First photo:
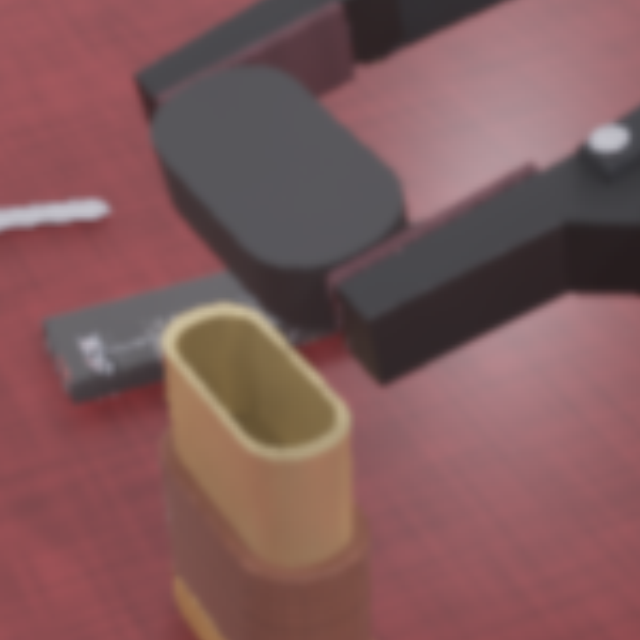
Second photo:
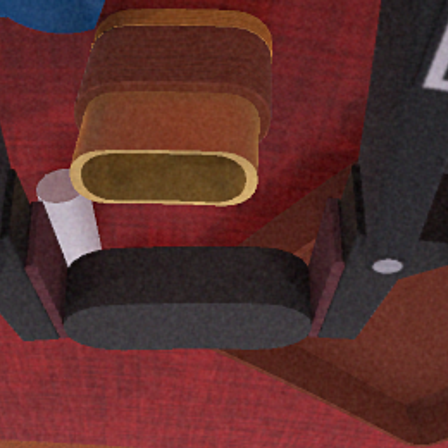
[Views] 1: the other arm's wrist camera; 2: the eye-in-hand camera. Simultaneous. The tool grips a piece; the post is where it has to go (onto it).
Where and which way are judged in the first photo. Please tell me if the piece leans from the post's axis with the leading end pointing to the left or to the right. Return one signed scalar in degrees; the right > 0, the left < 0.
+8.9

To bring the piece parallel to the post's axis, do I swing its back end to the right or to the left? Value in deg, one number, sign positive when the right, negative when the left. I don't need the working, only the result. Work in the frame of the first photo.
+8.9

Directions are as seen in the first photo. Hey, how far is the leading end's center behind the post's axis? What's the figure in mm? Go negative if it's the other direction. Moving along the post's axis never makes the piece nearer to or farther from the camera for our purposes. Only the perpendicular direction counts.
-5.5

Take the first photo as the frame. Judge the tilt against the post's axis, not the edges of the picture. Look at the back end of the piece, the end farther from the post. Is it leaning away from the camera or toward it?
Toward it

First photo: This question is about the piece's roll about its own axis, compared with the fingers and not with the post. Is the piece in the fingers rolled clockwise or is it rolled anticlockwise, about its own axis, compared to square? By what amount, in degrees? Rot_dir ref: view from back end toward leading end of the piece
0.0°

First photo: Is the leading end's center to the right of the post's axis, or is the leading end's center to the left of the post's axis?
Right

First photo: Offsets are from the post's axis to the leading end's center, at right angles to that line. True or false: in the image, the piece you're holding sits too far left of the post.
False
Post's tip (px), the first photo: [253, 378]
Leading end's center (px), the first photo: [287, 225]
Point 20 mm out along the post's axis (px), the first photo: [245, 273]
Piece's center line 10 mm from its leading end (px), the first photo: [274, 171]
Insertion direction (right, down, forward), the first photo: [0.09, 0.73, 0.67]
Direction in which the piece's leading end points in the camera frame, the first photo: [0.25, 0.61, 0.75]
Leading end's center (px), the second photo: [188, 273]
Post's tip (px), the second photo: [162, 177]
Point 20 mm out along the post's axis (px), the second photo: [154, 240]
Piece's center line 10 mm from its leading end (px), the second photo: [187, 318]
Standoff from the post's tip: 31.6 mm
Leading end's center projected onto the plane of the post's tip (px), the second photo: [198, 168]
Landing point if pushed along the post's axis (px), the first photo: [296, 397]
